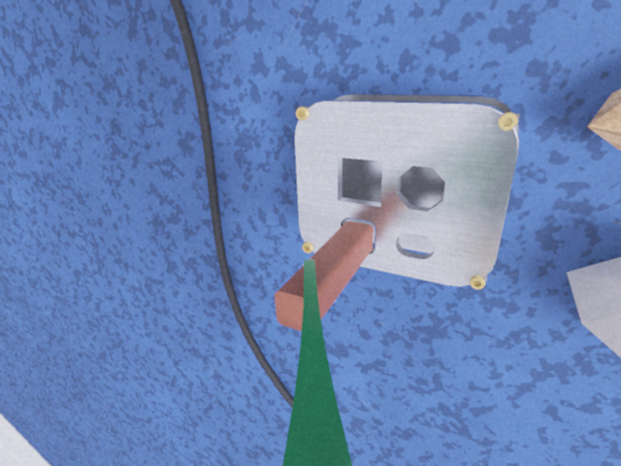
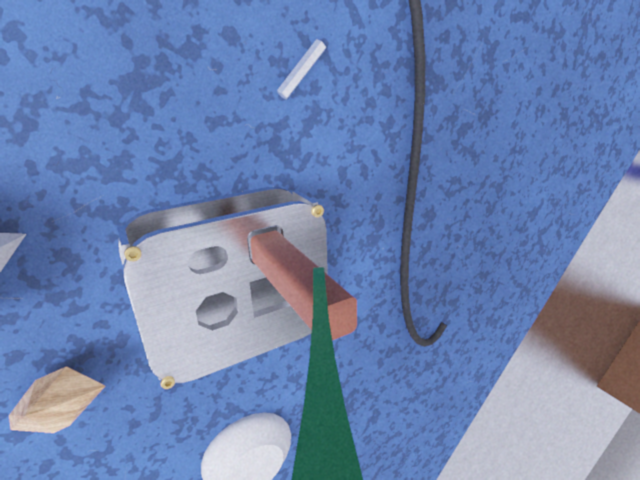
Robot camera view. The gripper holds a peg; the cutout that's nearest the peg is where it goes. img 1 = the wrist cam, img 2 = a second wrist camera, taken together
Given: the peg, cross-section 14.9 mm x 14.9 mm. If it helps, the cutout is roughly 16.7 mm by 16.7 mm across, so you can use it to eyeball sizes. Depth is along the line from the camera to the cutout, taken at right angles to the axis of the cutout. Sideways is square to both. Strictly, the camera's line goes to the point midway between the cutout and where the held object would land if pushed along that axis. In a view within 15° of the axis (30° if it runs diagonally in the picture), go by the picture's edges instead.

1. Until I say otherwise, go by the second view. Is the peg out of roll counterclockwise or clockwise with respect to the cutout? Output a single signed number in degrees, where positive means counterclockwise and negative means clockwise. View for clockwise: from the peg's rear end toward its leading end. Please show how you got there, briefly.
Across its leading end, its midline runs from [251, 251] to [280, 243]
Matched to the cutout, that would run from [251, 251] to [280, 243]
So it's rolled about 0°
=> 0
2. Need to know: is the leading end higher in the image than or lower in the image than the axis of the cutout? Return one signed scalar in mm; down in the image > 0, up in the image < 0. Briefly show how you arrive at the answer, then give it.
Leading end at [266, 247], cutout at [266, 245]
Gap along the axis ≈ 1.1 mm
Pushed straight in, it lands at [265, 246]
Its miss has a component of 1.8 px down in the image
Scale that way ≈ 2.1 px/mm
Offset = 1.8 / 2.1 = 0.9 mm
=> 0.9
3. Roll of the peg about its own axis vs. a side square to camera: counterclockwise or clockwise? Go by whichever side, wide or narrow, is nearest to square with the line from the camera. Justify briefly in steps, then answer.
Across its leading end, its midline runs from [251, 251] to [280, 243]
Square to the camera, that would run from [254, 258] to [277, 236]
So it's rolled about 34° clockwise
=> Clockwise
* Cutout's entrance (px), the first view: [357, 236]
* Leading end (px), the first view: [358, 236]
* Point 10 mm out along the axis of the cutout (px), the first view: [350, 244]
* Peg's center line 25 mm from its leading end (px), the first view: [338, 259]
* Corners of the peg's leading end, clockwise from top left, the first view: [344, 220], [373, 225], [372, 252], [344, 247]
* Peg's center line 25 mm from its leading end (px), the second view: [288, 269]
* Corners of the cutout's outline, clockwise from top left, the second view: [248, 233], [281, 225], [283, 256], [252, 264]
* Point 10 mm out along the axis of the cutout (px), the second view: [274, 253]
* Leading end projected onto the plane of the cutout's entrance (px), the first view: [359, 235]
